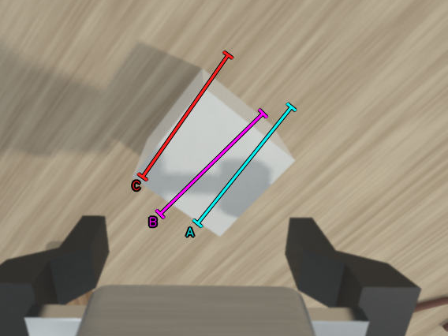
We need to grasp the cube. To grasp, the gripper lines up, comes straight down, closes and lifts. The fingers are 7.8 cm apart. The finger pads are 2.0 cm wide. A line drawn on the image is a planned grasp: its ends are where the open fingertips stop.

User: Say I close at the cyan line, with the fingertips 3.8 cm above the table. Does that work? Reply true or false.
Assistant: true
